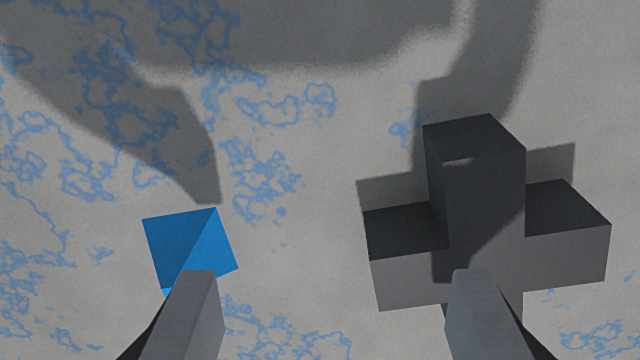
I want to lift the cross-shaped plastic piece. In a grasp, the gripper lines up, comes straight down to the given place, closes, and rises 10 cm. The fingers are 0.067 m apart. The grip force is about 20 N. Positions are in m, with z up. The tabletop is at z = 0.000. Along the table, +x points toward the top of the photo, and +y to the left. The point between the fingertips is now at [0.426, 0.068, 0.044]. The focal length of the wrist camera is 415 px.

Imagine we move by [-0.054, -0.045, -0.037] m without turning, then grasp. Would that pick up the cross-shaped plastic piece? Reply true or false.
false
